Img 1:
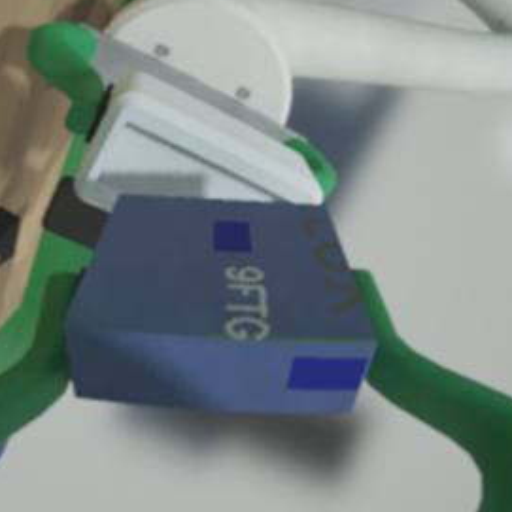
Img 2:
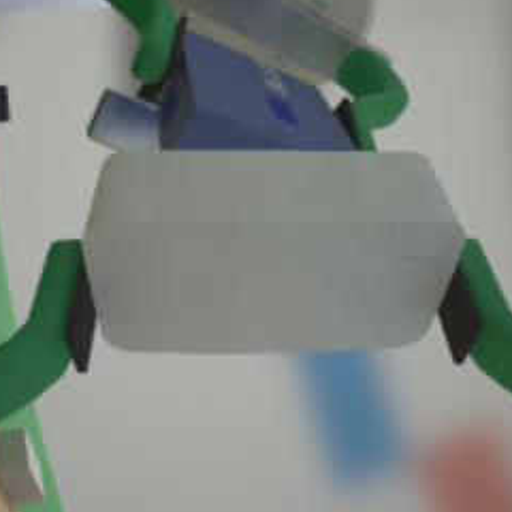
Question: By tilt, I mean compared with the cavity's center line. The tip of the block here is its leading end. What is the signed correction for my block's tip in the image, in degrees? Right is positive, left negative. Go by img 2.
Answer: -7.7°
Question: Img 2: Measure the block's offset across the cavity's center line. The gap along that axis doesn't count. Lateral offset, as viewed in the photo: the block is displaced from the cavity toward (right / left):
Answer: Right
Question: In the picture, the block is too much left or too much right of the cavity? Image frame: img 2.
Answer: Too much right
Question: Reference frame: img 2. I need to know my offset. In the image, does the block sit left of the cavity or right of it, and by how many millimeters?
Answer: Right of it, 2.3 mm
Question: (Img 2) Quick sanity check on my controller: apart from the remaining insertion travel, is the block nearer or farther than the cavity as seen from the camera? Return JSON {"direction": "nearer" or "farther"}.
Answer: {"direction": "farther"}
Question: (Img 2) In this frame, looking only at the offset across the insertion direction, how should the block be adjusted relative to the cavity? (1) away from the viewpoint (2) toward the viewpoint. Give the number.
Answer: 2
